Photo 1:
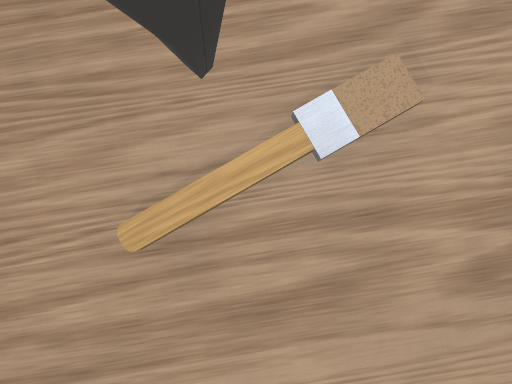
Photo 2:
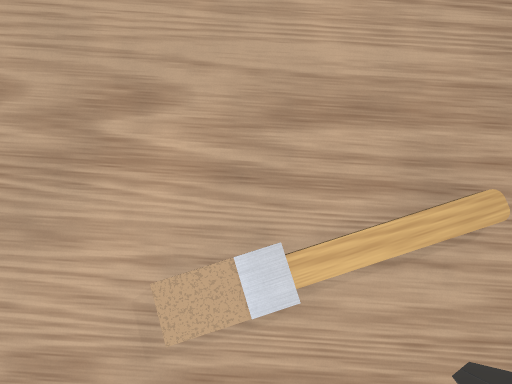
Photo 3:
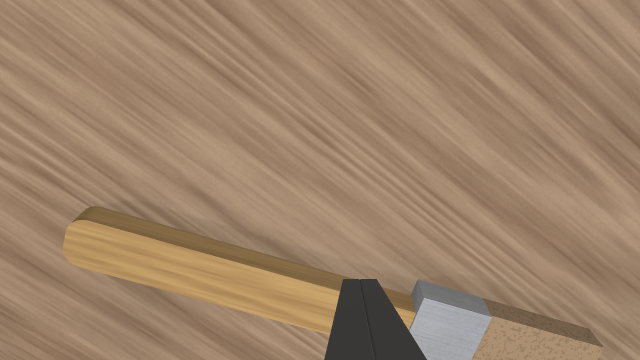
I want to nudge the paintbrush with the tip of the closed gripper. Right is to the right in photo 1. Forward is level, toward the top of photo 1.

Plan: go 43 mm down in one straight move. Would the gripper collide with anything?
No.
